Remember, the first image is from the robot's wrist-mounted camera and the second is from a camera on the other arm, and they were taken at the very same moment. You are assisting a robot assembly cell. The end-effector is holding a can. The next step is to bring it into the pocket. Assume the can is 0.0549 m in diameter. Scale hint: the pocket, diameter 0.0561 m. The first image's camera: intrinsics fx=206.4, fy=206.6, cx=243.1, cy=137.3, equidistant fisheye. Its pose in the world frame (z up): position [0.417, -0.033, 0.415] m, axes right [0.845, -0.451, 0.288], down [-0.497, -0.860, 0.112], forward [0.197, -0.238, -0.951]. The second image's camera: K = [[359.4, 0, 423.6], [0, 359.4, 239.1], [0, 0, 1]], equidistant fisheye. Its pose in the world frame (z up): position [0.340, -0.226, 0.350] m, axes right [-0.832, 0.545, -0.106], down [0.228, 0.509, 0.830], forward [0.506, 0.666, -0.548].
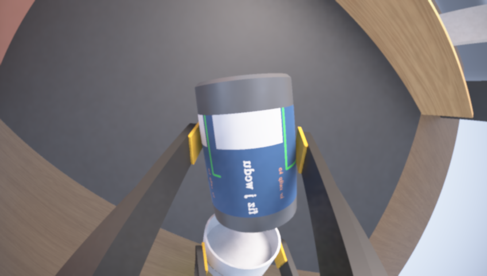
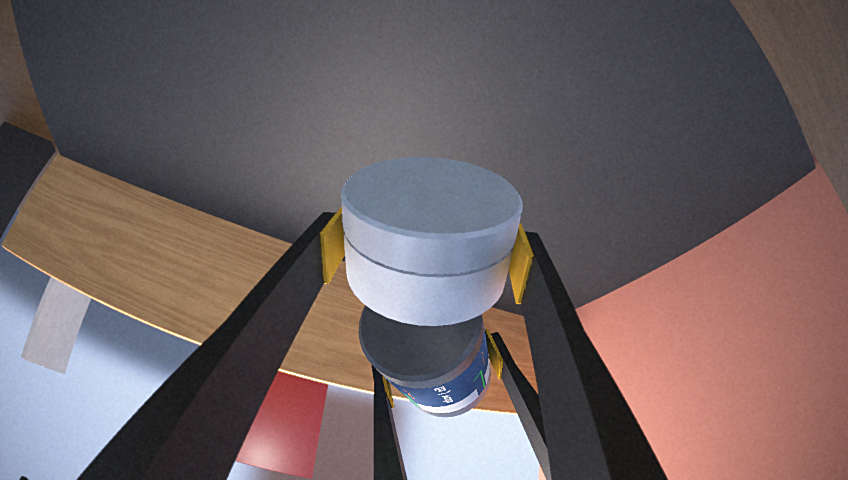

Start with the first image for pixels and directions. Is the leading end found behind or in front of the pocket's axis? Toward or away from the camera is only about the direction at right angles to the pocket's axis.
behind
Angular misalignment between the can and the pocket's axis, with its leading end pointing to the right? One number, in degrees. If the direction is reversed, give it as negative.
22
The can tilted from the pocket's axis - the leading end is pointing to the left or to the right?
right
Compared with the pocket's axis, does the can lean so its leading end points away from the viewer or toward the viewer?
toward
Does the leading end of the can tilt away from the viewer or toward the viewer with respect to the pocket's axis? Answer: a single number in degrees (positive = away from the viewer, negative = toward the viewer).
-10
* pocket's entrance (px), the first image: (243, 234)
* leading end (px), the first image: (255, 209)
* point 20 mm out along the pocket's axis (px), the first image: (249, 219)
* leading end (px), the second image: (417, 319)
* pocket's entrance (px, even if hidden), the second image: (426, 267)
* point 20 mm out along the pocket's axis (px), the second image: (423, 306)
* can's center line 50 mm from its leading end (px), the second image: (437, 358)
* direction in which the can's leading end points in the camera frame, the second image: [-0.21, -0.62, -0.76]
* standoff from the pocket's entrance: 28.9 mm
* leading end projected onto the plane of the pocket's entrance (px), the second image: (420, 265)
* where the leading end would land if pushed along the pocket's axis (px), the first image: (246, 233)
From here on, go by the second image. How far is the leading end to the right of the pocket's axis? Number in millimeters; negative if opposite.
-2.3
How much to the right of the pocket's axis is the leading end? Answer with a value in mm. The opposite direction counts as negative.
-2.3
